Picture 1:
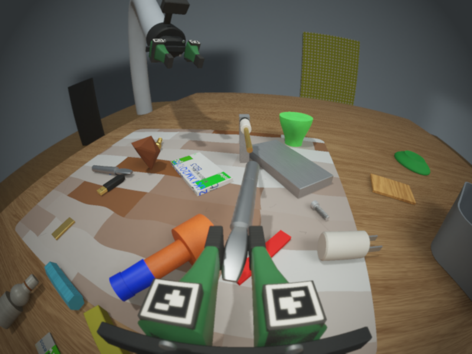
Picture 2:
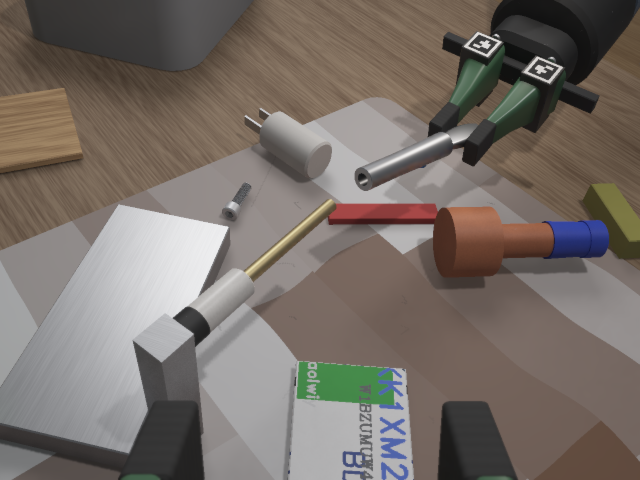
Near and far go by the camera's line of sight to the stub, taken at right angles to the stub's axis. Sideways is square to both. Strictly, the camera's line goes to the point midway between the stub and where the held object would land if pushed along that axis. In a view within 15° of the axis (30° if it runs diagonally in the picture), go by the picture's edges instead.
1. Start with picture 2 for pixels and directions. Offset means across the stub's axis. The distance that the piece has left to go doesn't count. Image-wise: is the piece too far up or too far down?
Too far down

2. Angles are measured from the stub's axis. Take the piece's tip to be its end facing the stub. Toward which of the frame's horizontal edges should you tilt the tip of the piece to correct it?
Toward the bottom edge

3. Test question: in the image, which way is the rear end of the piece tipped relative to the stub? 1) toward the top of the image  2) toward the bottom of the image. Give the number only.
2

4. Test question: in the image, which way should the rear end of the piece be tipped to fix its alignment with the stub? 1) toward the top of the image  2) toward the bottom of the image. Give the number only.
1

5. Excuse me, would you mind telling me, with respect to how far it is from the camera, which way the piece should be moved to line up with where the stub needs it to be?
Nearer the camera

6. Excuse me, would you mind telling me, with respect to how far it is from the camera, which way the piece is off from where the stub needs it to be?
Too far from the camera

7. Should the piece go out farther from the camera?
No
